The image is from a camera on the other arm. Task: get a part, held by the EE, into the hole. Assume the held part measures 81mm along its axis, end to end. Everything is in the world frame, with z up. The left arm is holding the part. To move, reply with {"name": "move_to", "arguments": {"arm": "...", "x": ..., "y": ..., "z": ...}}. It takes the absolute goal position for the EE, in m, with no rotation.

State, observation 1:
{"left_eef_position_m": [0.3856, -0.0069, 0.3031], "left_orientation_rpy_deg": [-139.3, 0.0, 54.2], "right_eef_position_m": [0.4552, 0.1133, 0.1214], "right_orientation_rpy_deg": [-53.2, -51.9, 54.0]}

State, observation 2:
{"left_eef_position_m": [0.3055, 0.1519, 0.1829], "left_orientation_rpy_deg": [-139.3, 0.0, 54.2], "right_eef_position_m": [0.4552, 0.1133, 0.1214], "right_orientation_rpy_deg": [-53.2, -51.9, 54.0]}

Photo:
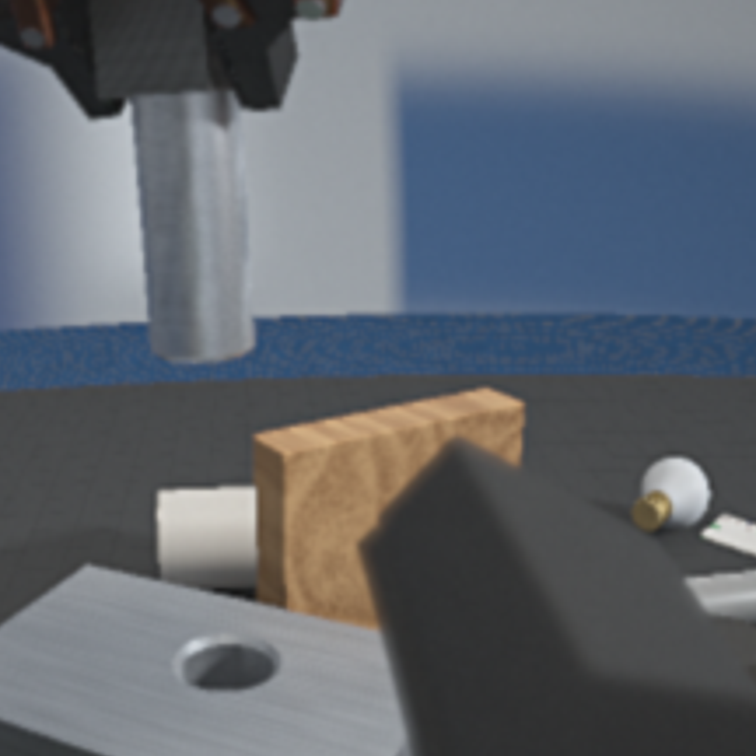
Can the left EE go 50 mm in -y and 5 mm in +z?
{"name": "move_to", "arguments": {"arm": "left", "x": 0.3055, "y": 0.1019, "z": 0.1879}}
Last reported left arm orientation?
[-139.3, 0.0, 54.2]
